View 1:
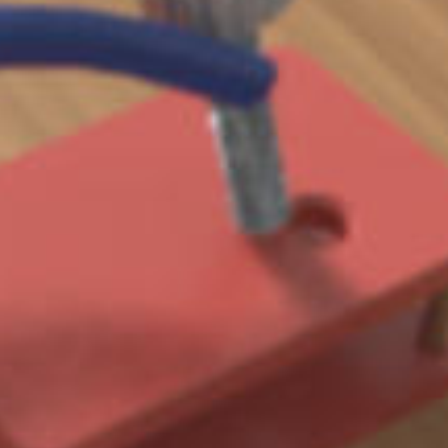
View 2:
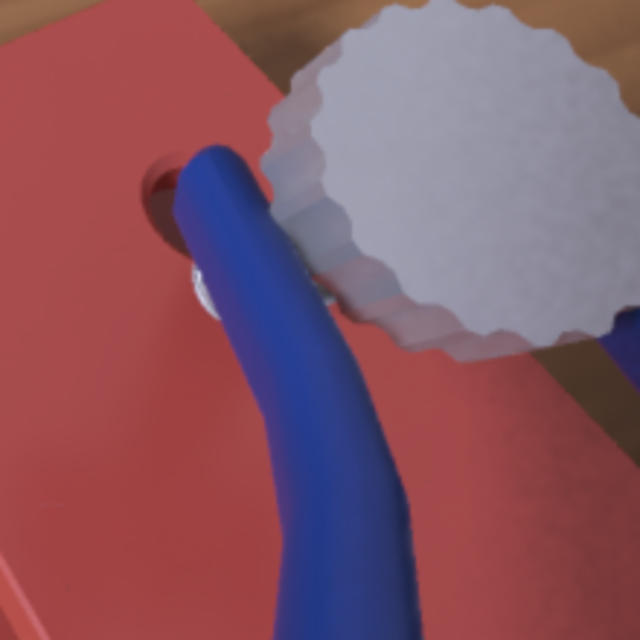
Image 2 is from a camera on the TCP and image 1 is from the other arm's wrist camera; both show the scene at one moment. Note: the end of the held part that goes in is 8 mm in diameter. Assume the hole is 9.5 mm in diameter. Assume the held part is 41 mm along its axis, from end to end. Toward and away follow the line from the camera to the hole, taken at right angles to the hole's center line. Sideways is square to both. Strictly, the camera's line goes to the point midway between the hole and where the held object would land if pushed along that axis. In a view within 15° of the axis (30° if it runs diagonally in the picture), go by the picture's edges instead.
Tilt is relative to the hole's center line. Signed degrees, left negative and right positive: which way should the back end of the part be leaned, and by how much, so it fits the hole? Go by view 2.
-8°

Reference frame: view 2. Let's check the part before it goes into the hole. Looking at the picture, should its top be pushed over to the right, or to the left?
Left

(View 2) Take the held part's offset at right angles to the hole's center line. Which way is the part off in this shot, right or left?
It's off to the right.

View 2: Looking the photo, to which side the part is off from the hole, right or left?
Right

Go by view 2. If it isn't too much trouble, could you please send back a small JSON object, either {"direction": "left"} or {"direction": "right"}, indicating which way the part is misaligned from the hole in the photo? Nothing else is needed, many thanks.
{"direction": "right"}

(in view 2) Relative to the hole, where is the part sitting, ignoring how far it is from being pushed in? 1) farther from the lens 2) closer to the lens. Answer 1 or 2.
2

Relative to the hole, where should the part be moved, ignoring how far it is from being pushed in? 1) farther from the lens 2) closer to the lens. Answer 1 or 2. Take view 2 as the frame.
1

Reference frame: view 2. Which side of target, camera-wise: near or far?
Near.

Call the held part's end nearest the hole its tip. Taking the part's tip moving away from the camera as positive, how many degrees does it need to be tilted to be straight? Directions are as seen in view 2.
-14°
